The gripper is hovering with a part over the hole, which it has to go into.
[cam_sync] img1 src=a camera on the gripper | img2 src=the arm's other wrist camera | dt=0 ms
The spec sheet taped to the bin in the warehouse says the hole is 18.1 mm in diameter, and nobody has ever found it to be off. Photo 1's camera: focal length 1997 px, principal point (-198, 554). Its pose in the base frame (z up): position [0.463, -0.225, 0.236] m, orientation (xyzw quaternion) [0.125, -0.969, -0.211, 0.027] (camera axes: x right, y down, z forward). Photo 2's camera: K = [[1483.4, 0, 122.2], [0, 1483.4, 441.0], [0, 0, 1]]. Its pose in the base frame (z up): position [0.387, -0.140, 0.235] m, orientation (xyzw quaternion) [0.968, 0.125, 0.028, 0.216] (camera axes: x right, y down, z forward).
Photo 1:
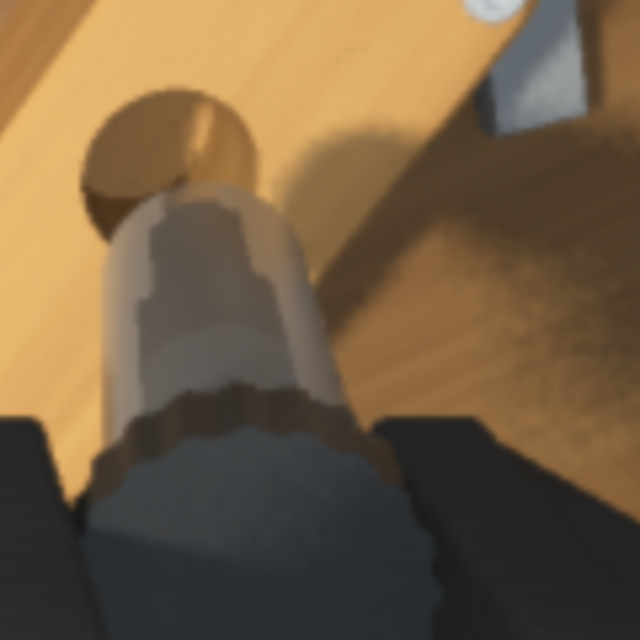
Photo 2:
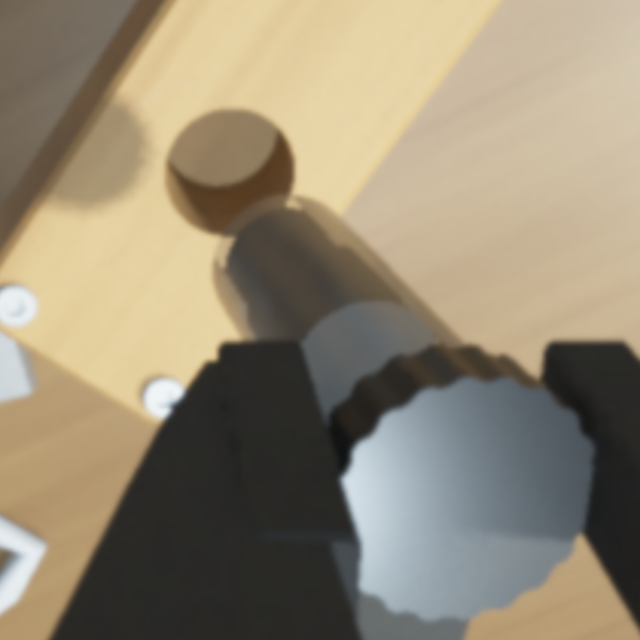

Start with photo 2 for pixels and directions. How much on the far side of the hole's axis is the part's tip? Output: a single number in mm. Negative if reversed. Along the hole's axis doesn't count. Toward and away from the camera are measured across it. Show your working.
Photo 2: tip at (282, 264), hole at (230, 173)
Photo 1: tip at (202, 277), hole at (170, 178)
Let g be the gap along the axis, d the offset away from photo 2's camera, and s the offset to the right in photo 2
s ≈ 3.2 mm
In photo 2 it looks 11.4 mm out along the axis: 0.27 g + 0.96 d - 0.03 s = 11.4
In photo 1 it looks 8.3 mm out along the axis: 0.3 g - 0.9 d - 0.32 s = 8.3
Solving: g = 36.3 mm, d = 1.8 mm
=> +1.8

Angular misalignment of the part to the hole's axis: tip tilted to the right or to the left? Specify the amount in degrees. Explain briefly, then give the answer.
Tip at (282, 264)
50 mm back along its center line: (421, 444)
If it were straight, that would be at (340, 453)
The difference has a component of 80.8 px to the right
At about 12.12 px/mm, that's 80.8 / 12.12 = 6.7 mm
Its tail end leans asin(6.7 / 50) = 8° that way, so its tip points to the left
=> left, 8°
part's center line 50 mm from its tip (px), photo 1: (237, 520)
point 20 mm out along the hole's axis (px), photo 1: (206, 231)
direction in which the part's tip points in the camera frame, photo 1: [0.14, -0.42, 0.90]
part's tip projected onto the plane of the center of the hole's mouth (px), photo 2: (255, 178)
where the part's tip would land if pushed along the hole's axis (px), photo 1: (135, 171)
